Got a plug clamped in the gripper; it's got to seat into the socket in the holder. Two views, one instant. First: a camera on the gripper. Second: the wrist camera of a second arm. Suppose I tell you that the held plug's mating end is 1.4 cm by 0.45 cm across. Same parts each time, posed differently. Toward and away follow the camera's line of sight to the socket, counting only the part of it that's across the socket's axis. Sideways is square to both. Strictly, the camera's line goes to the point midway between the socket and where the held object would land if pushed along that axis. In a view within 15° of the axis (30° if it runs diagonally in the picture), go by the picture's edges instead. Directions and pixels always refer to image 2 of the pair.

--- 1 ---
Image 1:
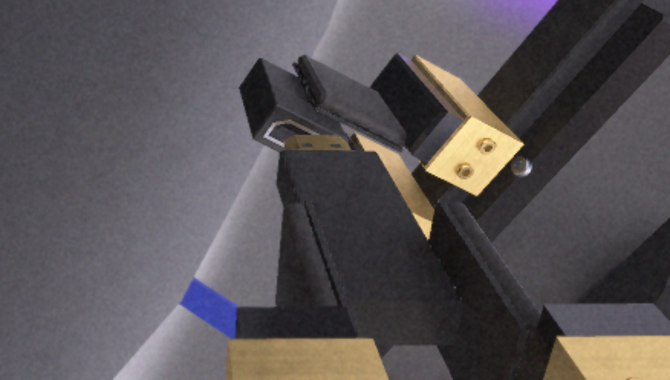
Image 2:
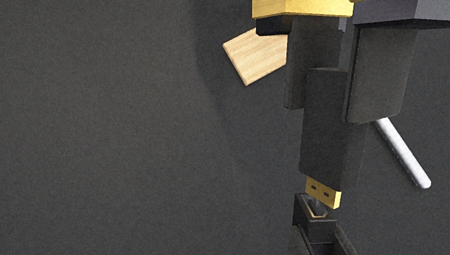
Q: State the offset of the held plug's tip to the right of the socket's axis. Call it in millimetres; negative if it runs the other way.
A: 3

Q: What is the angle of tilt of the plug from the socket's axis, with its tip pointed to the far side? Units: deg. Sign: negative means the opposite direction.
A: 0
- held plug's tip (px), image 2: (322, 199)
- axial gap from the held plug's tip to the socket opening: 3 mm

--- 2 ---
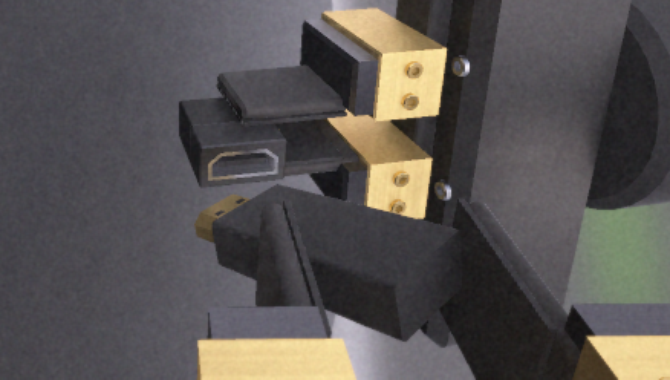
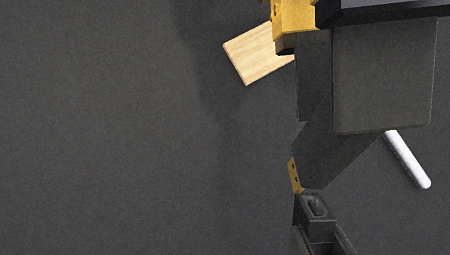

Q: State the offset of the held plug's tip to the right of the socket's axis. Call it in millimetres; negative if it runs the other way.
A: -9

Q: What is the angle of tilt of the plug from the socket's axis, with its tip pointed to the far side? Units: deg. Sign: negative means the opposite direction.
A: 24
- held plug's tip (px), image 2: (294, 178)
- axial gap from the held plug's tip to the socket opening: 8 mm

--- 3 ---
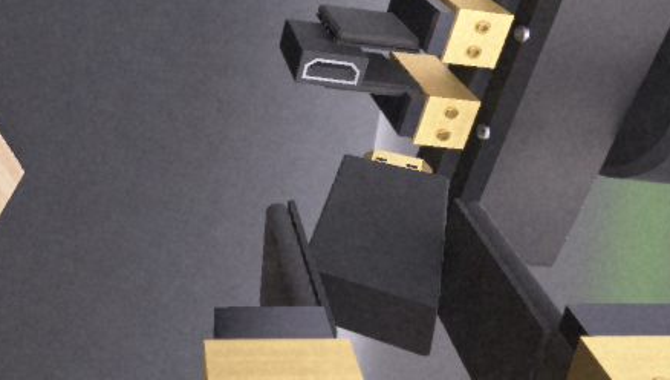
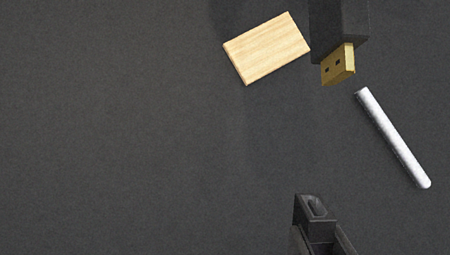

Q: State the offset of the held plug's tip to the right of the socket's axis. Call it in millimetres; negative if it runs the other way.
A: 3

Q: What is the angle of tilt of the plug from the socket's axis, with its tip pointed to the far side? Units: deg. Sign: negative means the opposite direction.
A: -25
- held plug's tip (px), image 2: (339, 79)
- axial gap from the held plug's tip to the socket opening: 49 mm

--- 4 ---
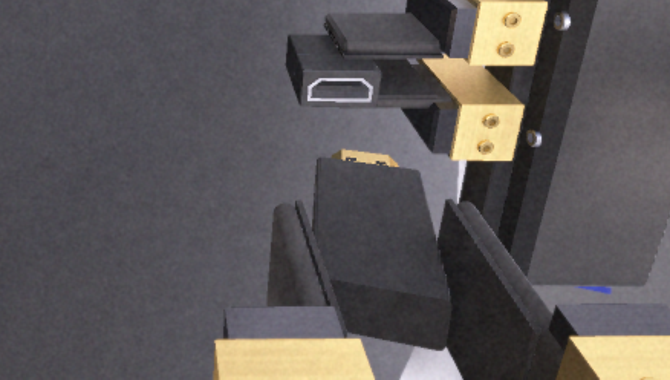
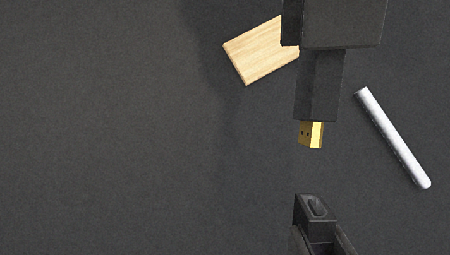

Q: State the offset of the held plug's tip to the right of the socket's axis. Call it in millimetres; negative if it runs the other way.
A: -4

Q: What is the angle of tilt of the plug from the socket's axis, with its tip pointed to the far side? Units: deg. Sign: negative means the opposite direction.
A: -14
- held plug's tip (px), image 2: (309, 145)
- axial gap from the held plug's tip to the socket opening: 25 mm

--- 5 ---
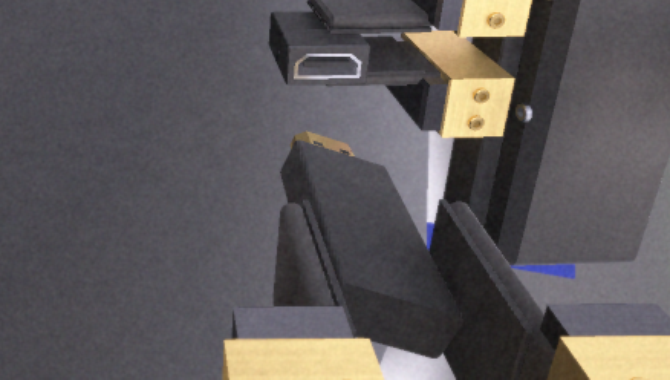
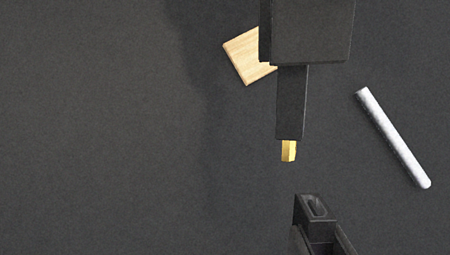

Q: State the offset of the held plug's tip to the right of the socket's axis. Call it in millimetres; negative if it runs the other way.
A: -11

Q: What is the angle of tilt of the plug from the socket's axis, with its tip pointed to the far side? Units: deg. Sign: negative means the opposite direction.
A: -2
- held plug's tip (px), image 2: (289, 155)
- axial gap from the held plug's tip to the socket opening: 19 mm

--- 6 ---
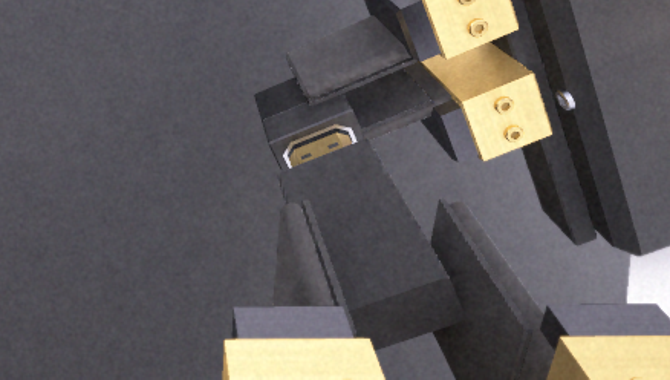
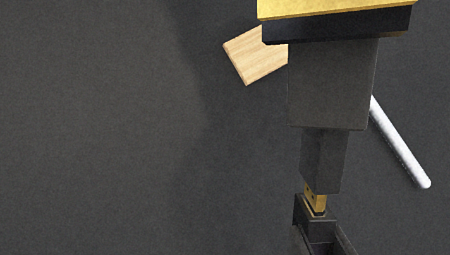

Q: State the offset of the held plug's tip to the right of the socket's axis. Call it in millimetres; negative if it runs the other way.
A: 0

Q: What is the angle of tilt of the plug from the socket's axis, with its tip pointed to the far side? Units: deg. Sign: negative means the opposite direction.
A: 0
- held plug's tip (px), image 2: (314, 202)
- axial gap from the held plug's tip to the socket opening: 1 mm
